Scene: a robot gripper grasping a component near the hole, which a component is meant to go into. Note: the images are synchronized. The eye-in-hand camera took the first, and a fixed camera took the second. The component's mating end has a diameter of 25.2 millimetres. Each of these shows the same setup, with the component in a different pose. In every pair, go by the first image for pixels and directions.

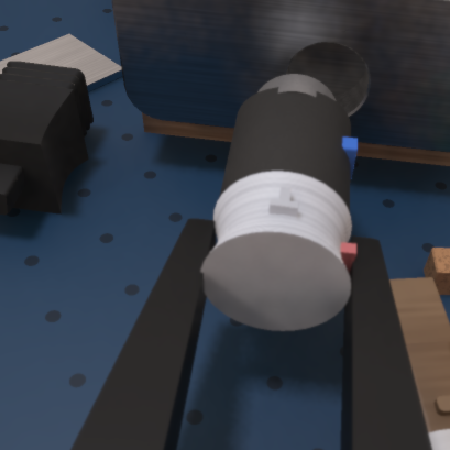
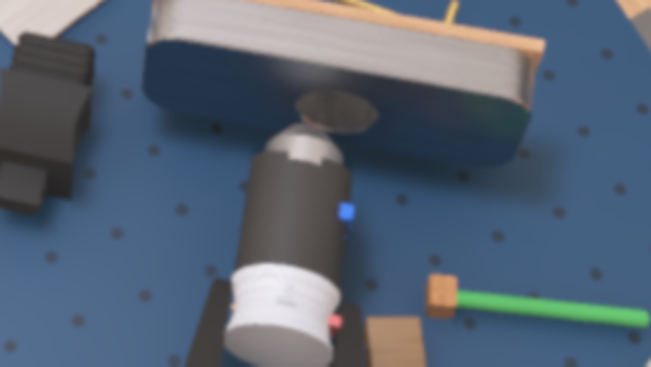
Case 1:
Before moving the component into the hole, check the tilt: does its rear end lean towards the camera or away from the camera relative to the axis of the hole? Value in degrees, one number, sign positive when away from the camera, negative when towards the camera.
-0.2
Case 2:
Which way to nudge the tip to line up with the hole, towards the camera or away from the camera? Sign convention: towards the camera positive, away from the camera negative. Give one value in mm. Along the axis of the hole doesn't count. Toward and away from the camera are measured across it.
-0.4

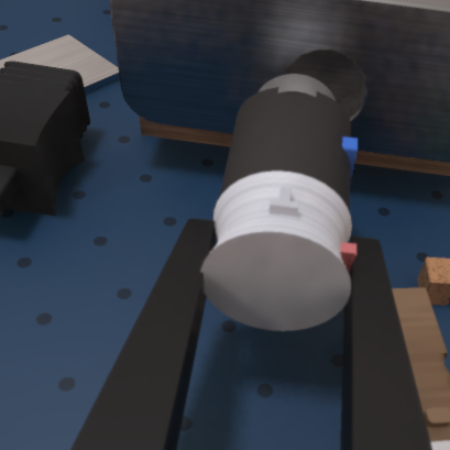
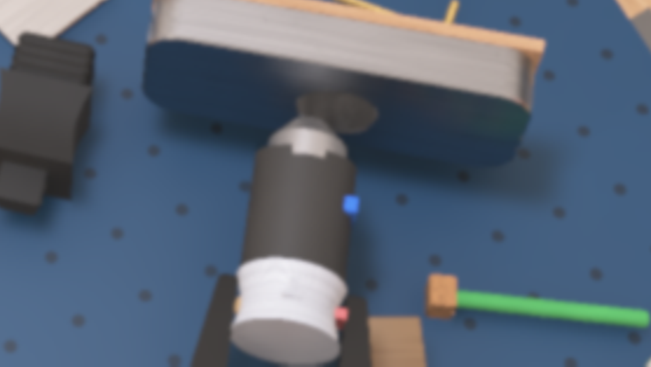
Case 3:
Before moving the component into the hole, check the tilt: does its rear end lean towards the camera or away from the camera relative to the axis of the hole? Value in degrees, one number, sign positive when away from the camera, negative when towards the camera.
0.0
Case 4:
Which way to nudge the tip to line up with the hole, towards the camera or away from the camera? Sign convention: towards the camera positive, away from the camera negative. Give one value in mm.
-1.5

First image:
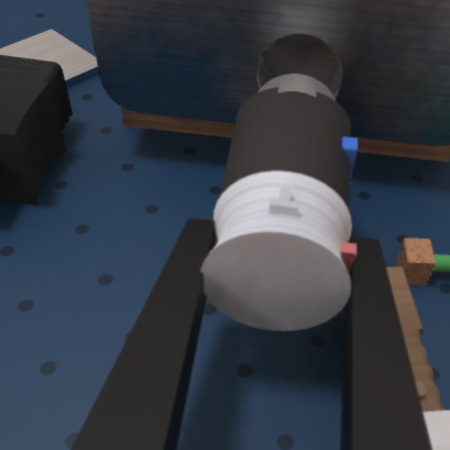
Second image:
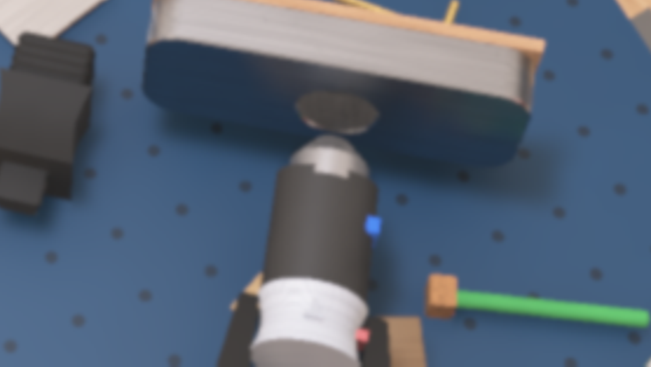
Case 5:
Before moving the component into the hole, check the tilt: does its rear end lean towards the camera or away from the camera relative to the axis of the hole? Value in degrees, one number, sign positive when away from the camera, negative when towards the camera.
0.0
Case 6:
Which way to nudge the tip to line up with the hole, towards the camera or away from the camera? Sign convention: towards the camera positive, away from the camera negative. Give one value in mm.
0.0

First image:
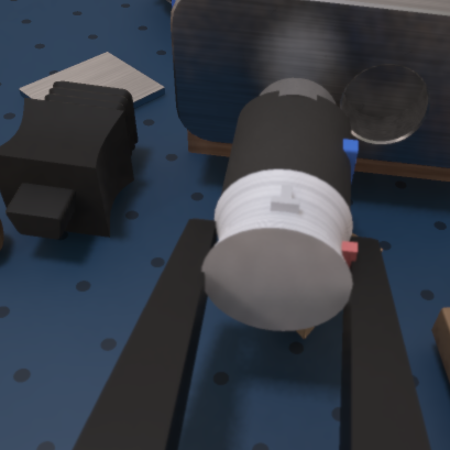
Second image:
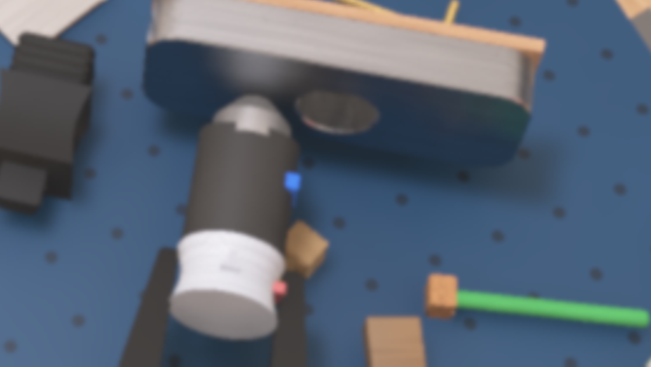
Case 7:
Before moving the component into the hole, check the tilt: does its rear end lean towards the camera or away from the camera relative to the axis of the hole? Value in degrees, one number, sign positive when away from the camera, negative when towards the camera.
-1.1
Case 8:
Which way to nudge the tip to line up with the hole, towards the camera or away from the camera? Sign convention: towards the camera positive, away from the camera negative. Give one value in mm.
-2.7

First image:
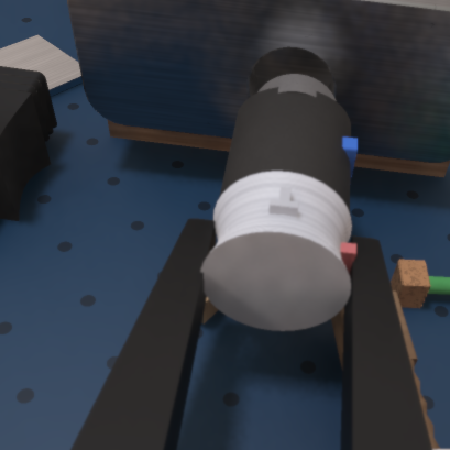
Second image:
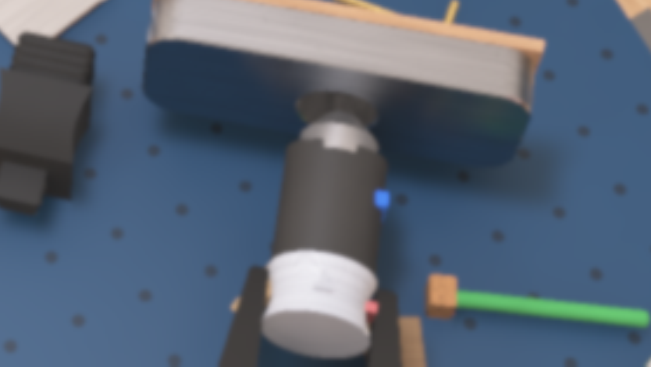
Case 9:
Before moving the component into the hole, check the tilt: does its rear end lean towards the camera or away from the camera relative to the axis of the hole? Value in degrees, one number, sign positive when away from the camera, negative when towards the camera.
0.0
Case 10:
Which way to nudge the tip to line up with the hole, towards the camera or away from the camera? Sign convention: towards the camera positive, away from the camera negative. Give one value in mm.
0.8
